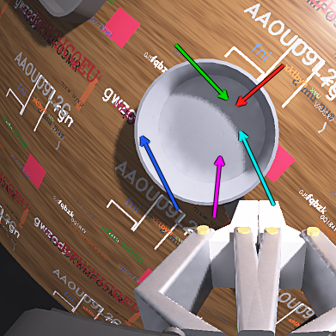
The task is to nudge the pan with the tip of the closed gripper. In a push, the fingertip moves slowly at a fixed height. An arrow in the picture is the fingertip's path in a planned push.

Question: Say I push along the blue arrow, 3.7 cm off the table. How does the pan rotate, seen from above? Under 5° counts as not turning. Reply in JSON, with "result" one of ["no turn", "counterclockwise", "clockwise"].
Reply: {"result": "clockwise"}
